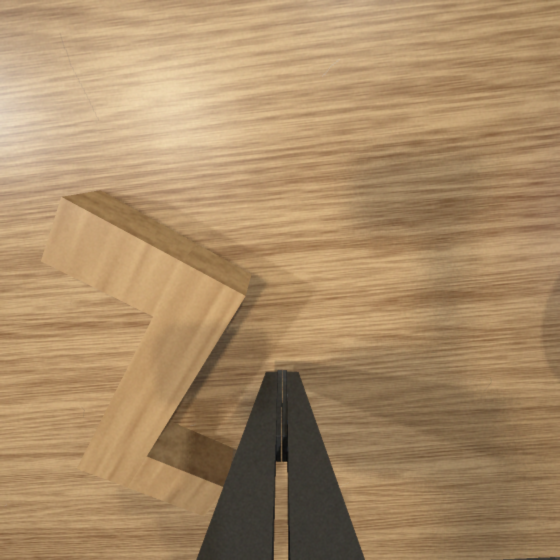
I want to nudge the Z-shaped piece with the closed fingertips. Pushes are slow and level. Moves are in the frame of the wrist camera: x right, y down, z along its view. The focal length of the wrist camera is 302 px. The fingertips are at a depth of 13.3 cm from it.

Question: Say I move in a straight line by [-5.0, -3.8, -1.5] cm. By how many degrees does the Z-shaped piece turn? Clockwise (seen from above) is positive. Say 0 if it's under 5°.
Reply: -28
